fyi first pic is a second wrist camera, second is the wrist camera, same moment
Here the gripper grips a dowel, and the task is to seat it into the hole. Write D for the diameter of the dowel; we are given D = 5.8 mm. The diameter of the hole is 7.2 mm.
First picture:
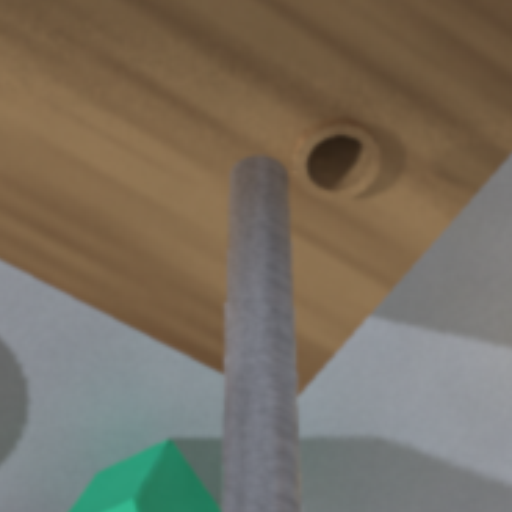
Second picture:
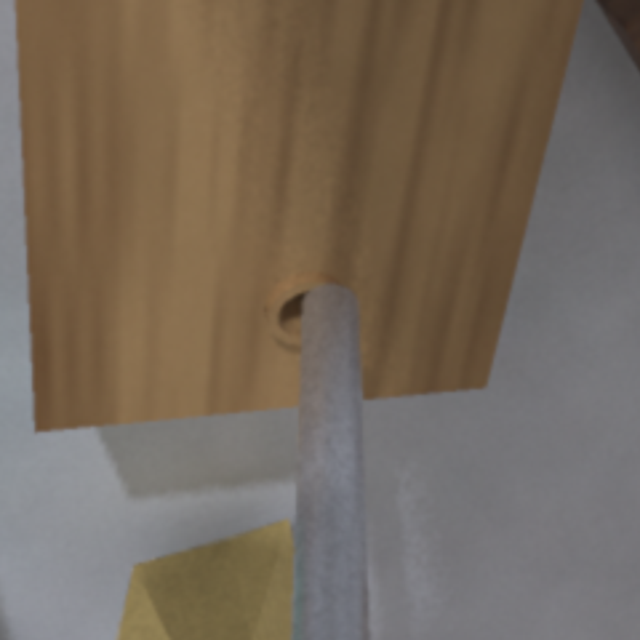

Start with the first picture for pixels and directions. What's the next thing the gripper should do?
Tilt the dowel's tail end 9.3° to the right and 8.9° toward the viewer, pivoting on its tip. Shift the dowel 8.2 mm to the right and 8.7 mm away from the viewer. Then push it straight in.

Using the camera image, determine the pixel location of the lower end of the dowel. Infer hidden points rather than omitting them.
(258, 172)

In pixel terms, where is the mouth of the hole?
(338, 163)

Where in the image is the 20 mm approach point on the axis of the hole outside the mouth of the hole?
(378, 274)

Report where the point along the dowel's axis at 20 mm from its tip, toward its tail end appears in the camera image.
(260, 339)

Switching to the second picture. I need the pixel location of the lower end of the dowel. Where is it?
(330, 300)

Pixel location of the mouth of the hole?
(308, 314)

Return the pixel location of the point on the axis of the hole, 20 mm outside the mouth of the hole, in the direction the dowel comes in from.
(348, 450)

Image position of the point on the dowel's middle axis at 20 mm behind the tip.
(330, 462)

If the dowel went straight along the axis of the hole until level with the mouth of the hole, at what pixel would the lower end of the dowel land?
(308, 234)

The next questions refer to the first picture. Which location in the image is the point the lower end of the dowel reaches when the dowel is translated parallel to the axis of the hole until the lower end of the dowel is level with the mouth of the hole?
(246, 118)

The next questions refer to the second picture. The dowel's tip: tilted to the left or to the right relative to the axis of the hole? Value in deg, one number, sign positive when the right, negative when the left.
12.5

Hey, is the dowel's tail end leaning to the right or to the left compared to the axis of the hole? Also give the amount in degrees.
12.5° left

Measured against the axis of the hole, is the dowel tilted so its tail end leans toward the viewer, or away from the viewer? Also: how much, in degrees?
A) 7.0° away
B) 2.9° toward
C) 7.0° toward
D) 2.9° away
B

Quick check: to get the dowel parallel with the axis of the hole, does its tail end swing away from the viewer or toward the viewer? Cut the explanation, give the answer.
Away

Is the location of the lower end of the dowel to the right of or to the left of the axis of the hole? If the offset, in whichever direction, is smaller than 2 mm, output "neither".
Right

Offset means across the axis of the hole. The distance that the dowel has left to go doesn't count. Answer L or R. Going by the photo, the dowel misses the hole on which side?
R
